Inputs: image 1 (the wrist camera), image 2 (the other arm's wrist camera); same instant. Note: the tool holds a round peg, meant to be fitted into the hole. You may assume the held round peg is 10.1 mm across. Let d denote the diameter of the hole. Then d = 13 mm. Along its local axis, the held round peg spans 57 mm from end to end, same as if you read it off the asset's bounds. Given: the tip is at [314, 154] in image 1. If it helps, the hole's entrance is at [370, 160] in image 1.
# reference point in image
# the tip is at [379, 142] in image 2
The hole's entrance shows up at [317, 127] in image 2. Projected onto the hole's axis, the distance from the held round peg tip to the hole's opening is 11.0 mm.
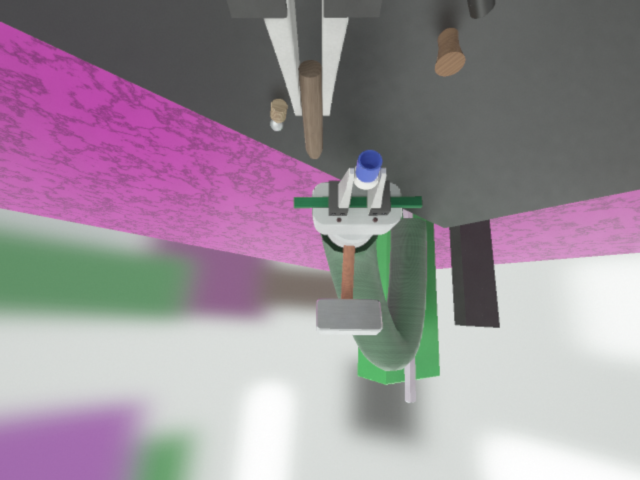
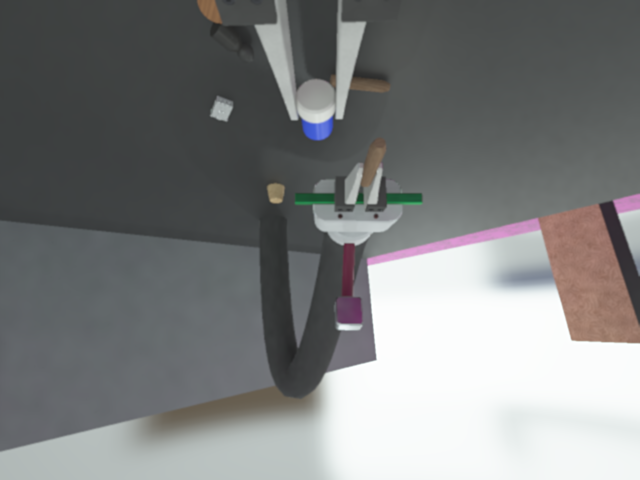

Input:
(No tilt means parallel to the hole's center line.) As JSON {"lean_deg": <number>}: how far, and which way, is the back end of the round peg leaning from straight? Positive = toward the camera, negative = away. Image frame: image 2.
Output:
{"lean_deg": -2.8}
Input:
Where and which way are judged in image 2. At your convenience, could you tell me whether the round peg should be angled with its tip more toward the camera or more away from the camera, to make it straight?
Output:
Away
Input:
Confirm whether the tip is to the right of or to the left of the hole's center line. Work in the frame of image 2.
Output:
Right
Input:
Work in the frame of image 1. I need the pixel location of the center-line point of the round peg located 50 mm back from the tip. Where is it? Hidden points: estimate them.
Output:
[311, 82]
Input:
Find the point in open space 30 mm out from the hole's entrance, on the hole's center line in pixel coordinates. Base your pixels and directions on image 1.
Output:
[378, 128]
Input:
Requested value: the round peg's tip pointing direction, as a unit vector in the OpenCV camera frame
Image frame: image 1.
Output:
[0.01, 0.33, 0.94]
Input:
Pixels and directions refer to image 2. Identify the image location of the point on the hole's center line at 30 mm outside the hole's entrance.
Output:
[319, 156]
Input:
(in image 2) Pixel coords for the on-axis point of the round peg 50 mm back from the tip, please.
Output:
[366, 177]
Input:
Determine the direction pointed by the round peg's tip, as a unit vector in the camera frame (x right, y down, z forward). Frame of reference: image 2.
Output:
[-0.02, -0.18, -0.98]
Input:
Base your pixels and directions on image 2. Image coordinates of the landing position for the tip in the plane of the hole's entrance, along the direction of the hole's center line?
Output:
[383, 131]
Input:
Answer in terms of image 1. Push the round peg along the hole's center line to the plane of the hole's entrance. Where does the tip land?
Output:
[315, 164]
